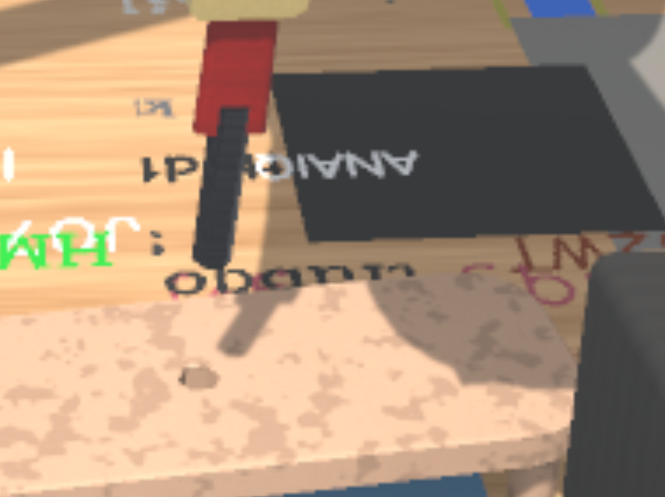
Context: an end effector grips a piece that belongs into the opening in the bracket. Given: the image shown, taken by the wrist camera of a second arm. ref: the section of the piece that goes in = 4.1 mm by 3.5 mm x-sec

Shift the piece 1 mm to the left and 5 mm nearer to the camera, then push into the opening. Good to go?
Not yet. That move goes the wrong way. Tilt the piece's upper end 5° to the left, pivoting on its leading end. Move the piece 1 mm to the left and 5 mm further from the camera. Then guide it straight in.
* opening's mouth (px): x=199, y=376
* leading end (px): x=211, y=259
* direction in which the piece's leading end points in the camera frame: [-0.07, 0.84, 0.54]
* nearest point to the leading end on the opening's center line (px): x=202, y=230
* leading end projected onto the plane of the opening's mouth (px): x=207, y=407
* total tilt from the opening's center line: 5°
